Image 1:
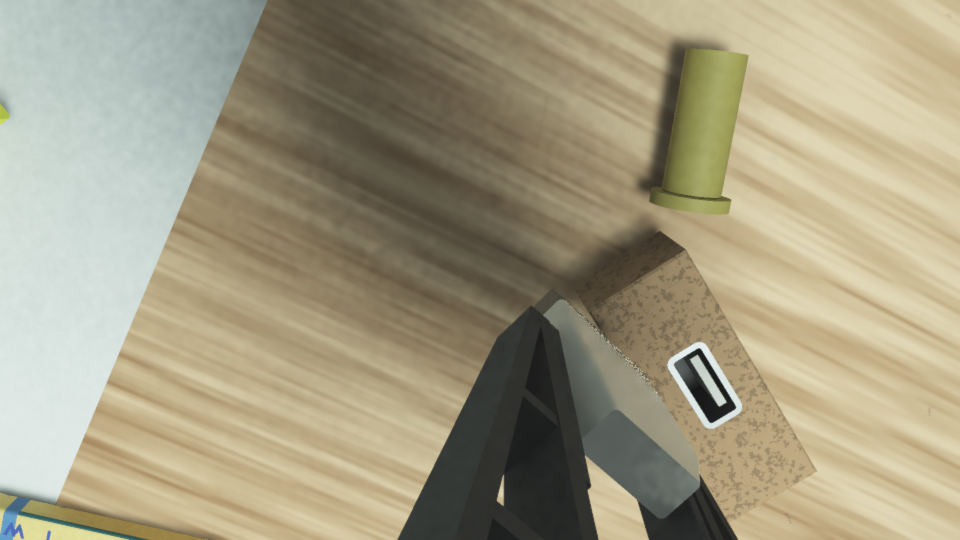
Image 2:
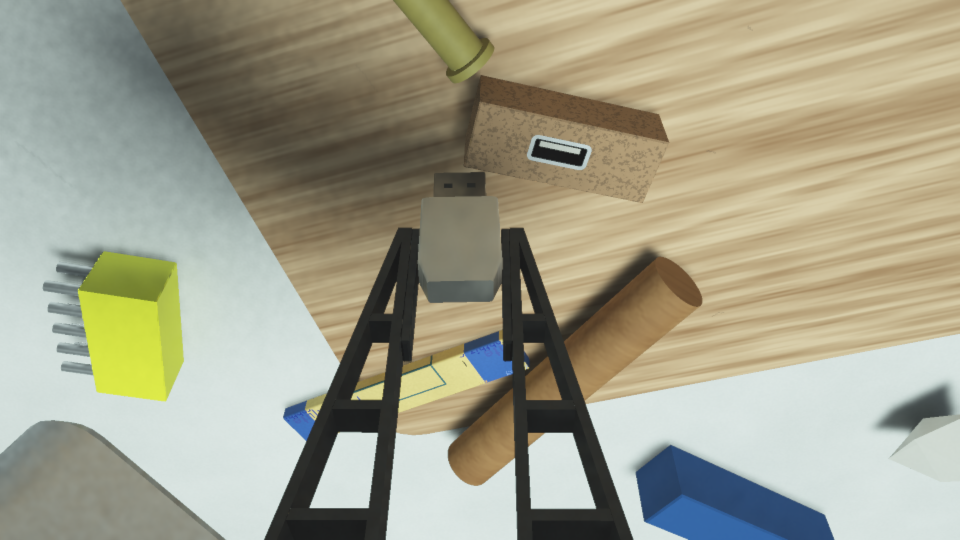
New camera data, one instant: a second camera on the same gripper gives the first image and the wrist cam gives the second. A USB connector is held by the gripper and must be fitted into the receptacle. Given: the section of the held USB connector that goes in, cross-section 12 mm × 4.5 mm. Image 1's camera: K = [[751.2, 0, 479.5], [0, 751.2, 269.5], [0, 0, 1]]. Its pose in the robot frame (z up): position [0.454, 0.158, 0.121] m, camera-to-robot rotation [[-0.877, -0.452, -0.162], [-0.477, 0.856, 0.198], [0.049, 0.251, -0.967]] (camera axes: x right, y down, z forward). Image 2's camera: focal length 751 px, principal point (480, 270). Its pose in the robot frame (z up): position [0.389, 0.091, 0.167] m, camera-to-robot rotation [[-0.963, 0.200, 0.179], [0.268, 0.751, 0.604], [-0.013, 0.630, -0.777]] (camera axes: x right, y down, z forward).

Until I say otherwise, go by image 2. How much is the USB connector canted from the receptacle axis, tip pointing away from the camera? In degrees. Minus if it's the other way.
-1.3
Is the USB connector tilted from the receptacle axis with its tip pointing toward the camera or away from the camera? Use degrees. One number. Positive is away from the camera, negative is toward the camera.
-1.3
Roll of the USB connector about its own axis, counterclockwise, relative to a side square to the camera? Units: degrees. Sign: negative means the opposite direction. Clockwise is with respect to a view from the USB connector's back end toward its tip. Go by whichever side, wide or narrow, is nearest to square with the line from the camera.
1.2
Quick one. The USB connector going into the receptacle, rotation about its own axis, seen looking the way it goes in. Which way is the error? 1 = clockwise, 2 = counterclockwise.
2
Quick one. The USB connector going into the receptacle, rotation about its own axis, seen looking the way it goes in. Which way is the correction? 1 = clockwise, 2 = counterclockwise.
1
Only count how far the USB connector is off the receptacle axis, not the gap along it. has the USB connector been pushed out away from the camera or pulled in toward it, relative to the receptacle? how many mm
pushed out away from the camera, 6.1 mm
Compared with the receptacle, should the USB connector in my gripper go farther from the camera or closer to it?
It should go closer to the camera.
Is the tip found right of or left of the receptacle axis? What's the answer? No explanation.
Left
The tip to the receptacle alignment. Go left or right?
Right
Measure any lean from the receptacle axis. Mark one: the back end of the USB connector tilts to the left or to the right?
right
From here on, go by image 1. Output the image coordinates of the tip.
(569, 323)
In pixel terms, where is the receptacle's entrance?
(705, 386)
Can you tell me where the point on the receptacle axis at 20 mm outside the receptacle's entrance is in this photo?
(757, 447)
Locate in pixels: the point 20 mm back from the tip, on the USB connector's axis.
(597, 380)
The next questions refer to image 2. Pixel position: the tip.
(459, 179)
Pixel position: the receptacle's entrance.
(559, 152)
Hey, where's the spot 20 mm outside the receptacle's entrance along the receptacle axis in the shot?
(565, 201)
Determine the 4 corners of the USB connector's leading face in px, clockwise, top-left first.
(434, 172), (485, 171), (485, 187), (435, 188)
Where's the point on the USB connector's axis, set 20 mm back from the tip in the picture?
(460, 230)
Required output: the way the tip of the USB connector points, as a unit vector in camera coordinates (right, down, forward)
[-0.02, -0.65, 0.76]
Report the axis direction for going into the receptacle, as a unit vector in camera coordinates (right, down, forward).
[0.01, -0.63, 0.78]
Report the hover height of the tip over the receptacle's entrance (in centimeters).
0.04
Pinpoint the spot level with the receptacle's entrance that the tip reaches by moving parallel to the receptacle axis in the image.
(460, 179)
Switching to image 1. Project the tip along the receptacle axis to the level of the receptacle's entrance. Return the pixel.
(569, 322)
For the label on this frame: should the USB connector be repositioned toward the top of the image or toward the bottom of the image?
Bottom
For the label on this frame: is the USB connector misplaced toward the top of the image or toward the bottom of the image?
Top
